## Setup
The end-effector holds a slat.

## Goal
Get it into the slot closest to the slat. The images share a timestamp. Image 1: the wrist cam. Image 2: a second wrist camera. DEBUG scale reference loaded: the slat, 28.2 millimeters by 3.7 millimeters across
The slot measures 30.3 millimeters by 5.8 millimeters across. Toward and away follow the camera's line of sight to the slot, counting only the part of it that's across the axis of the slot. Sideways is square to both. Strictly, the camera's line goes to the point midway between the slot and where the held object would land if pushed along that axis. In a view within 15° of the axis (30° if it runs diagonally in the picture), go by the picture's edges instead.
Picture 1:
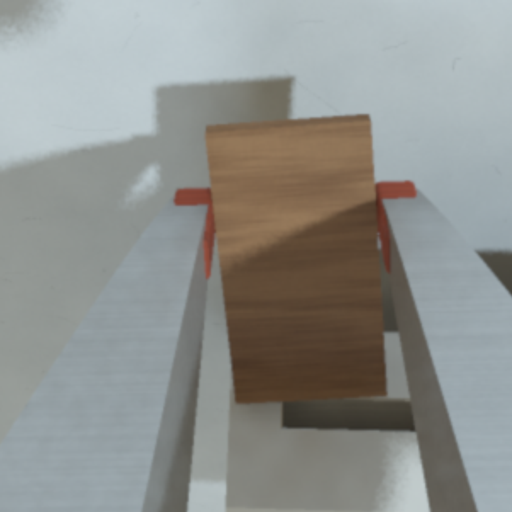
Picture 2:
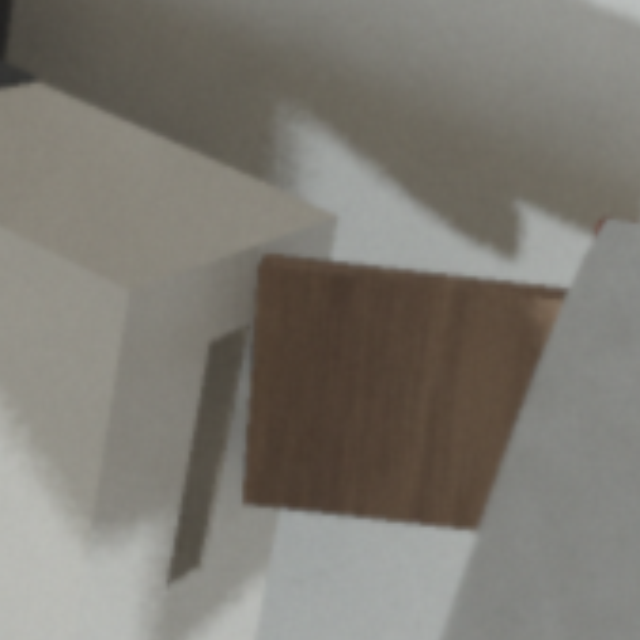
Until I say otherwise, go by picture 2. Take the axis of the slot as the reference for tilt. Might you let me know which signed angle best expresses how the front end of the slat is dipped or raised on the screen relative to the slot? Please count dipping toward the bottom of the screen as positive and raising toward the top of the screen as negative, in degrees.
+21°
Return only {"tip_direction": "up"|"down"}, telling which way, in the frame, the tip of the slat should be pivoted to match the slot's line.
{"tip_direction": "up"}
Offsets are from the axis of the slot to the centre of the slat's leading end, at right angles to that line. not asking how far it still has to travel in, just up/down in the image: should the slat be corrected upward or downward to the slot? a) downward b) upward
a
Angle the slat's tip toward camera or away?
away
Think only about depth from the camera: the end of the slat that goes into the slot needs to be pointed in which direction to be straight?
Away from the camera
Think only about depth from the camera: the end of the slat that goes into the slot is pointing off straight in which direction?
Toward the camera
